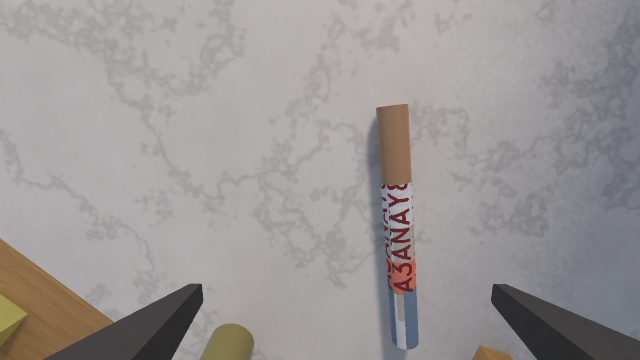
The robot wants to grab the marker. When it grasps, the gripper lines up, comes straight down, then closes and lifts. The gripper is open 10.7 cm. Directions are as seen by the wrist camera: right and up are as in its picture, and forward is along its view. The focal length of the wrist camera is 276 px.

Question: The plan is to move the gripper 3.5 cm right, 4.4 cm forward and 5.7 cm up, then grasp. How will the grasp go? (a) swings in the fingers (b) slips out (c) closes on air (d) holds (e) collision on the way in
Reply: d

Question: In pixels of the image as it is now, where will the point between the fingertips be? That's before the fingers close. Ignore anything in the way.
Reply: [405, 151]

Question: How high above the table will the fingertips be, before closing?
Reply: 0.8 cm

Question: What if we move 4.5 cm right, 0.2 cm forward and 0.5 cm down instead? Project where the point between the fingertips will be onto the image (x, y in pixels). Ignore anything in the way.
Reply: [466, 303]

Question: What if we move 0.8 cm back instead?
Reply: [349, 302]

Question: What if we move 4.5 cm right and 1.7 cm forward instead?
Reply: [446, 275]

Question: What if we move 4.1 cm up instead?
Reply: [347, 182]

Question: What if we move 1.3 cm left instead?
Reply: [311, 292]
